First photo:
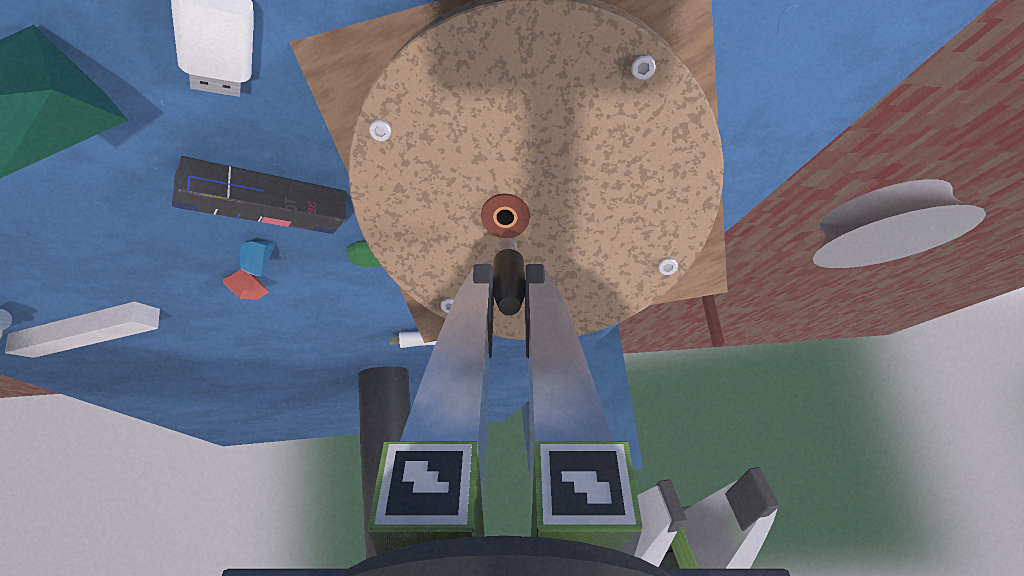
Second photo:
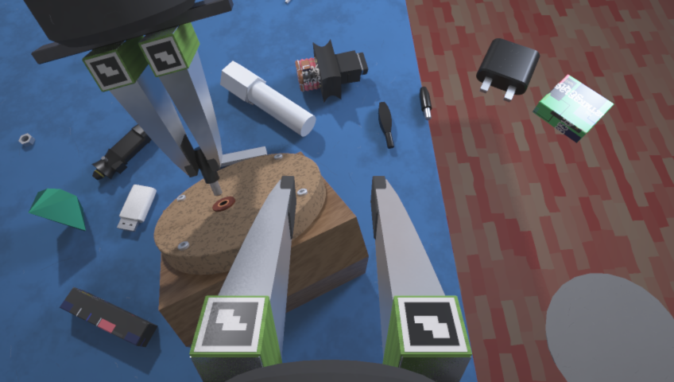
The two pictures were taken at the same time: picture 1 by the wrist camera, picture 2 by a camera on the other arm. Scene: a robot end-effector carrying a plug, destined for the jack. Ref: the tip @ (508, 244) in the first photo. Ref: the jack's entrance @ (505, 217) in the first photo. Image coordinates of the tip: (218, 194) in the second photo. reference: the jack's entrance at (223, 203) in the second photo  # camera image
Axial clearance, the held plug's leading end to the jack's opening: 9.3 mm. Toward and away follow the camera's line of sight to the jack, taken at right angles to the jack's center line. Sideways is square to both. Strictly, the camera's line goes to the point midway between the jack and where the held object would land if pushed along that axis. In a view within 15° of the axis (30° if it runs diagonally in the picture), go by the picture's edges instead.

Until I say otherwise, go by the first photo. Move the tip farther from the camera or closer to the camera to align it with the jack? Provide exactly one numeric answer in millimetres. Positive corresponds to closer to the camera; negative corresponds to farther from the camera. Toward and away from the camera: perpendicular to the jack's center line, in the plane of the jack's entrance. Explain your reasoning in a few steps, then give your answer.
The first photo: tip at (508, 244), jack at (505, 217)
The second photo: tip at (218, 194), jack at (223, 203)
Let g be the gap along the axis, d the offset away from the first photo's camera, and s the offset to the right in the first photo
s ≈ 1.9 mm
In the first photo it looks 8.3 mm out along the axis: 0.49 g + 0.87 d - 0.01 s = 8.3
In the second photo it looks 6.4 mm out along the axis: 0.9 g - 0.39 d - 0.19 s = 6.4
Solving: g = 9.4 mm, d = 4.3 mm
=> 4.3
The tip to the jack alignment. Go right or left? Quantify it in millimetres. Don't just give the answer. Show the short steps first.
Tip at (508, 244), jack at (505, 217)
Gap along the axis ≈ 9.3 mm
Pushed straight in, it lands at (509, 229)
Its miss has a component of 5.7 px right
Scale that way ≈ 3.05 px/mm
Offset = 5.7 / 3.05 = 1.9 mm
=> 1.9 mm left
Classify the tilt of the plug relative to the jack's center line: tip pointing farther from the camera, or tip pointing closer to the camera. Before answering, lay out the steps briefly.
If it were straight, the plug would be seen about 32° from end-on
It's seen about 30° from end-on
Its back end leans 32 - 30 = 2° closer to the camera, so its tip points farther from the camera
=> Farther
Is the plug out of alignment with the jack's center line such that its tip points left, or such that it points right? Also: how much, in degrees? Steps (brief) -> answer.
Tip at (508, 244)
30 mm back along its center line: (509, 298)
If it were straight, that would be at (502, 301)
The difference has a component of 6.3 px right
At about 3.63 px/mm, that's 6.3 / 3.63 = 1.7 mm
Its back end leans asin(1.7 / 30) = 3° that way, so its tip points left
=> 3° left
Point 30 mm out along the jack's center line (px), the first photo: (499, 268)
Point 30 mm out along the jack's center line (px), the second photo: (203, 165)
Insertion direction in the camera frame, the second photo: [0.27, 0.82, 0.51]
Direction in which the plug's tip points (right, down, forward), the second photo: [0.22, 0.85, 0.48]
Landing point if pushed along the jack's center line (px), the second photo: (224, 206)
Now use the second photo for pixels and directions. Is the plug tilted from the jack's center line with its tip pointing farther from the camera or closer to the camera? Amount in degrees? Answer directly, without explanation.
1° closer
